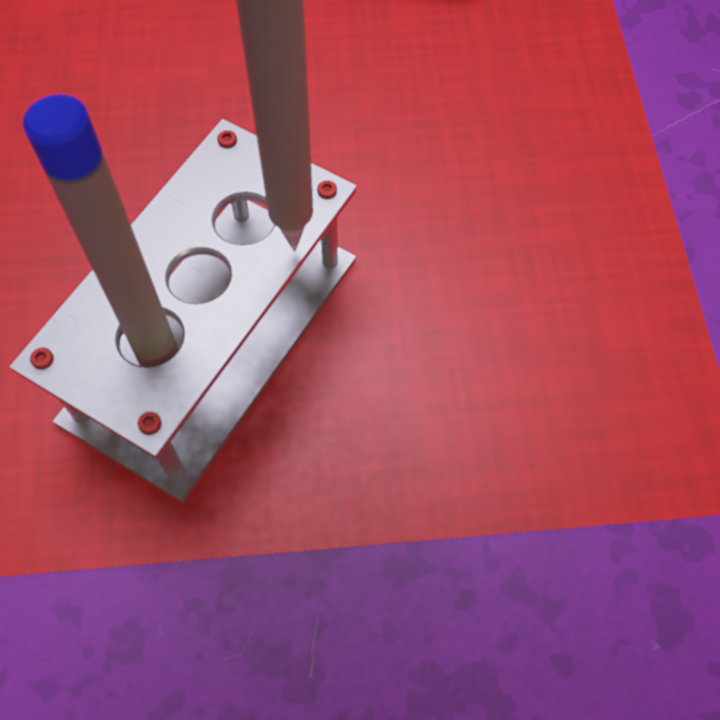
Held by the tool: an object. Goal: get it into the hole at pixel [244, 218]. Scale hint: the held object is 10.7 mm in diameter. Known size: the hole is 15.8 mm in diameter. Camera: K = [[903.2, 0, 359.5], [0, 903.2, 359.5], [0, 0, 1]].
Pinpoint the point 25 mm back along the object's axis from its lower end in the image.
(289, 201)
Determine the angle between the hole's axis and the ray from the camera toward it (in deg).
35
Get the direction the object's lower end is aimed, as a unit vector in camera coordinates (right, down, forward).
[-0.03, 0.32, 0.95]
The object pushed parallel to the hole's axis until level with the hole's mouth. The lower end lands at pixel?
(294, 253)
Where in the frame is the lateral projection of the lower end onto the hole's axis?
(243, 214)
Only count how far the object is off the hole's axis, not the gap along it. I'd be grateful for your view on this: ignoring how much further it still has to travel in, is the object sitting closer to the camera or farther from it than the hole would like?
closer
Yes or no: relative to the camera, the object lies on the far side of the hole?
No
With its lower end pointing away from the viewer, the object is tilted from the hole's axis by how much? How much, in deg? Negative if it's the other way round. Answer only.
7
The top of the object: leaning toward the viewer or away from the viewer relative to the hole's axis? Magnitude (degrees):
7° toward
